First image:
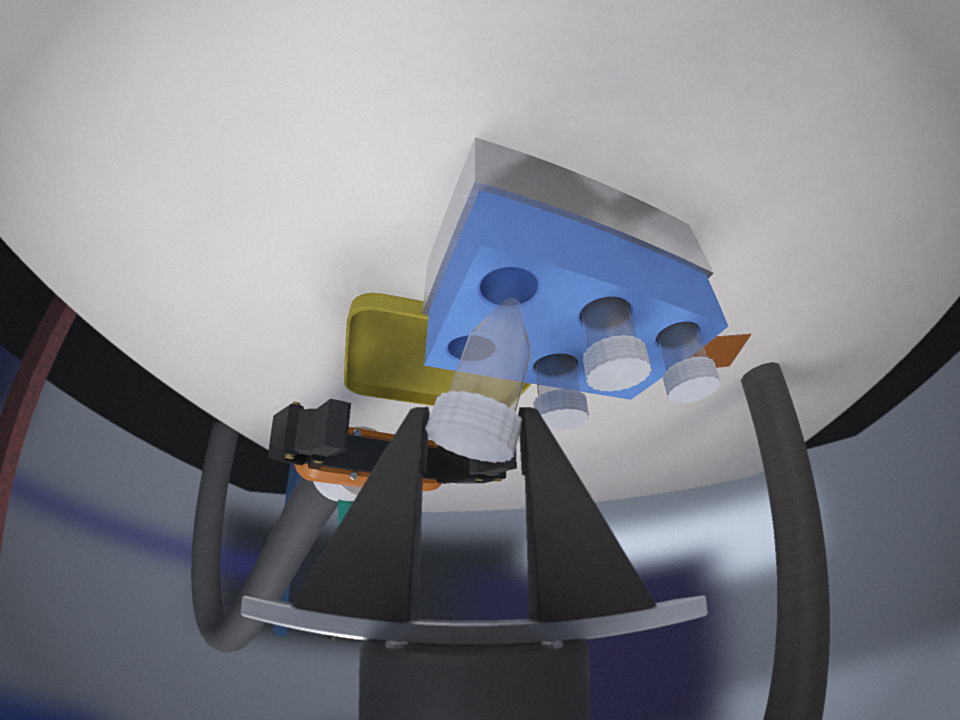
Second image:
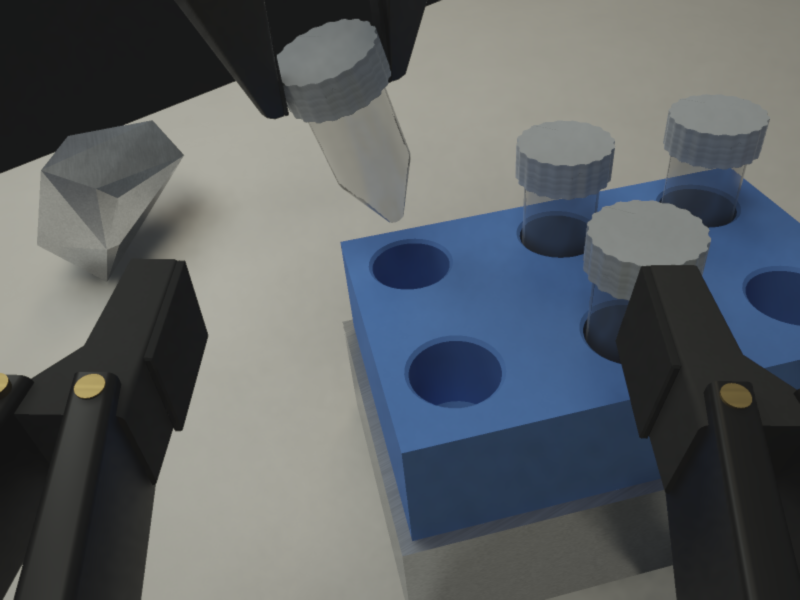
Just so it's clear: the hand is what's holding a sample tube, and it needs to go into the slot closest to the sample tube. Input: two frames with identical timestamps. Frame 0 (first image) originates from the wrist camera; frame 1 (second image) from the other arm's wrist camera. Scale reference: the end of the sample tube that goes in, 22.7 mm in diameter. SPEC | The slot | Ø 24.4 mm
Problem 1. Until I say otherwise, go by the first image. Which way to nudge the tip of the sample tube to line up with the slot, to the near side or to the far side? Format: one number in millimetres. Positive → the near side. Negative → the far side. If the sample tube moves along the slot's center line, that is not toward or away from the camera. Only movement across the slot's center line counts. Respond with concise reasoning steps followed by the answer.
The first image: leading end at [512, 303], slot at [509, 289]
The second image: leading end at [394, 216], slot at [410, 262]
Let g be the gap along the axis, d the offset away from the first image's camera, and s the offset to the right in the first image
s ≈ 1.0 mm
In the first image it looks 5.2 mm out along the axis: 0.74 g + 0.67 d = 5.2
In the second image it looks 14.8 mm out along the axis: 0.8 g - 0.48 d + 0.36 s = 14.8
Solving: g = 13.7 mm, d = -7.3 mm
=> -7.3
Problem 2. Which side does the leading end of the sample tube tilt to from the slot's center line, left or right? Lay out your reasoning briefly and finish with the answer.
Leading end at [512, 303]
50 mm back along its center line: [476, 422]
If it were straight, that would be at [520, 426]
The difference has a component of 44.2 px left
At about 3.18 px/mm, that's 44.2 / 3.18 = 13.9 mm
Its back end leans asin(13.9 / 50) = 16° that way, so its leading end points right
=> Right
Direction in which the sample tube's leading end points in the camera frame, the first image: [0.27, -0.82, 0.50]
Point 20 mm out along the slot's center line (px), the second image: [406, 208]
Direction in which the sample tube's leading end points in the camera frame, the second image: [0.30, 0.62, 0.72]
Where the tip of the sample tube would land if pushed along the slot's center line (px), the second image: [398, 251]
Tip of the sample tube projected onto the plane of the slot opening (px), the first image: [510, 277]
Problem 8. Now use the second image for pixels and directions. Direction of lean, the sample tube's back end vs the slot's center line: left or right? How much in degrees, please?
14 degrees left
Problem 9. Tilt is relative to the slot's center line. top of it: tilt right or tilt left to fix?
right
